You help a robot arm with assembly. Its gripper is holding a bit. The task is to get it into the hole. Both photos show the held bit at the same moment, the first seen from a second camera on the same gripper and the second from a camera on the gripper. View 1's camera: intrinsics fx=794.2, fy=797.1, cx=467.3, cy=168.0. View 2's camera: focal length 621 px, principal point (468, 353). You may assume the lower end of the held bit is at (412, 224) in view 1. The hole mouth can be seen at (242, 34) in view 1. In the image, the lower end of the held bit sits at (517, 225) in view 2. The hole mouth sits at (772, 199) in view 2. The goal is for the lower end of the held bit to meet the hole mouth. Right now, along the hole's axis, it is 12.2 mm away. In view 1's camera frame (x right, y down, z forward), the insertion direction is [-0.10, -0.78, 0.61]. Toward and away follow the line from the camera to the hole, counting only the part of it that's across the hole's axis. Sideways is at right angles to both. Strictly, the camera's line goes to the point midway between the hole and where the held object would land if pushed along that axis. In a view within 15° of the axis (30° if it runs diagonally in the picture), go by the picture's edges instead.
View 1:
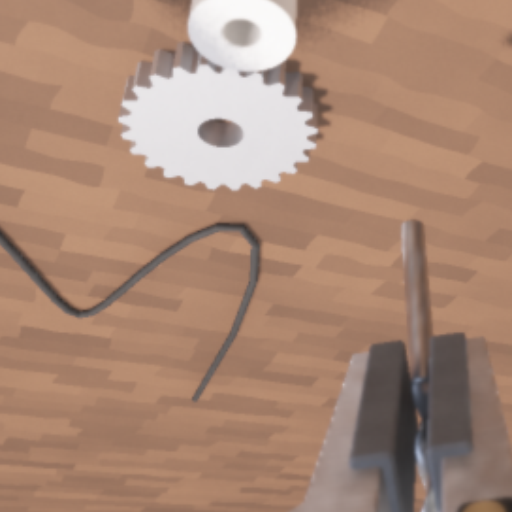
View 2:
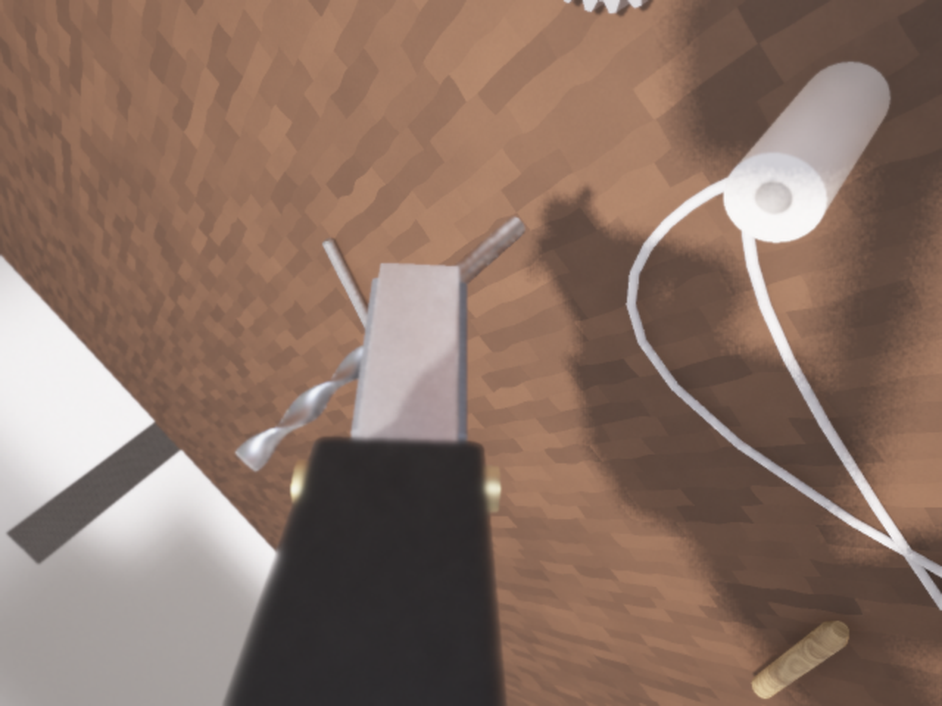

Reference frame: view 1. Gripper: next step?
Shift the bit 28.0 mm left and 34.6 mm closer to the camera. Then slide it straight in.
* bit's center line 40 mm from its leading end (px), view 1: (428, 441)
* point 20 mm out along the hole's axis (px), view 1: (232, 133)
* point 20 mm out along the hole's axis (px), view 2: (725, 262)
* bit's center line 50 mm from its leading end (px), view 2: (340, 379)
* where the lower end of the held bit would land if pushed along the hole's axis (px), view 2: (549, 197)
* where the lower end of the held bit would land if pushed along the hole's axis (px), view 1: (408, 172)
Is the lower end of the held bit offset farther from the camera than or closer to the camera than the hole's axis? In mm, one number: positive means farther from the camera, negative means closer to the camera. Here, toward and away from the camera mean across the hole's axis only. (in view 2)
33.1
